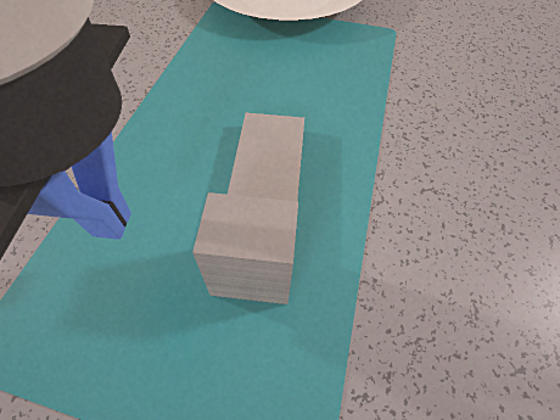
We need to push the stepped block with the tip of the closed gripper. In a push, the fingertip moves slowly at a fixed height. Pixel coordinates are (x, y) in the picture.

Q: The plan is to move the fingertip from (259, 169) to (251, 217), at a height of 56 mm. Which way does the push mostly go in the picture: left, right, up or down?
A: down

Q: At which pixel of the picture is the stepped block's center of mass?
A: (258, 213)

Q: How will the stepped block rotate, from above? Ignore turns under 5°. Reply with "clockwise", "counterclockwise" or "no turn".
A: no turn
